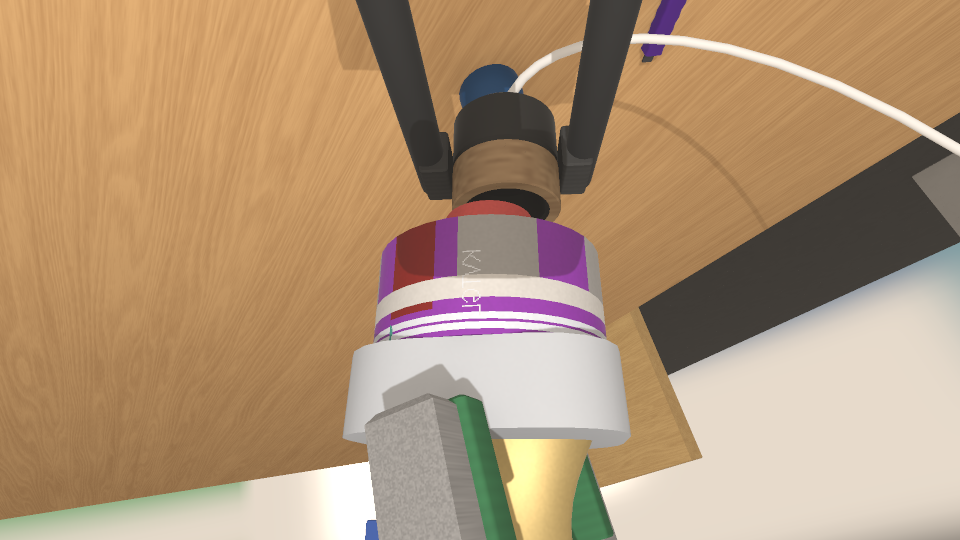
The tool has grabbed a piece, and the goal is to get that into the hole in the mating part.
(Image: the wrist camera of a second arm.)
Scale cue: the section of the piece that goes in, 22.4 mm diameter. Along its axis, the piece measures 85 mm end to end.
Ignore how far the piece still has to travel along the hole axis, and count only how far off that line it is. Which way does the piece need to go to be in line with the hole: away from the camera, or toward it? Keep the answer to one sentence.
It needs to go away from the camera.
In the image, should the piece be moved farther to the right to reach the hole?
Yes
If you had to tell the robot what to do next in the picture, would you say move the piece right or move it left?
I'd say move it right.
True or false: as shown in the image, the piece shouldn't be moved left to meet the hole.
True
